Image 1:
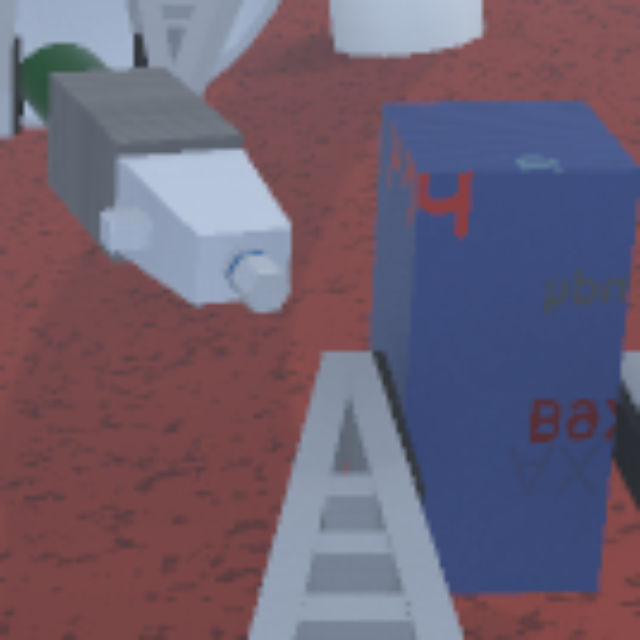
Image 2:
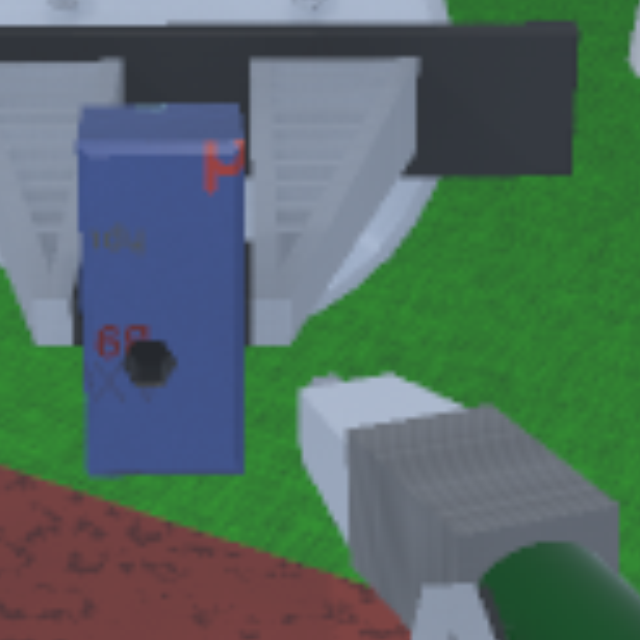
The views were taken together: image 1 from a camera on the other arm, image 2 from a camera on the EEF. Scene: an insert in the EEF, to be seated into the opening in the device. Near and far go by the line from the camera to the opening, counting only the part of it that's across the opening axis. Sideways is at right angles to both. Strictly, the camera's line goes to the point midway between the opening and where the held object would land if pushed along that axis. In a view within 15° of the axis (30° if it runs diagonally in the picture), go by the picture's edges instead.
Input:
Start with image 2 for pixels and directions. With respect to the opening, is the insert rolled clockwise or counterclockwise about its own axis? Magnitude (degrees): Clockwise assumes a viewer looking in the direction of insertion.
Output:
counterclockwise, 3°
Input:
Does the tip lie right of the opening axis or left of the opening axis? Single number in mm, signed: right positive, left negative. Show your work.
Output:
Tip at (323, 394), opening at (149, 363)
Gap along the axis ≈ 10.8 mm
Pushed straight in, it lands at (315, 354)
Its miss has a component of 166.3 px right
Scale that way ≈ 10.41 px/mm
Offset = 166.3 / 10.41 = 16.0 mm
Final answer: 16.0
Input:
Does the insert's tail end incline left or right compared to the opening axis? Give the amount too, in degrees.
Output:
right, 16°
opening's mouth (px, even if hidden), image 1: (480, 351)
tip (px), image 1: (269, 292)
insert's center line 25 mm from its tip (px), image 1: (168, 189)
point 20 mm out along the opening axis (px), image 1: (432, 254)
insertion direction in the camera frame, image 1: [0.04, 0.35, -0.93]
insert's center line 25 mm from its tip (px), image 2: (433, 496)
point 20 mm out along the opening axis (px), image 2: (148, 442)
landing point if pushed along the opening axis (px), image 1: (284, 348)
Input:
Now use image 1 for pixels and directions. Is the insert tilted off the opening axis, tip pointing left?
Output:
no
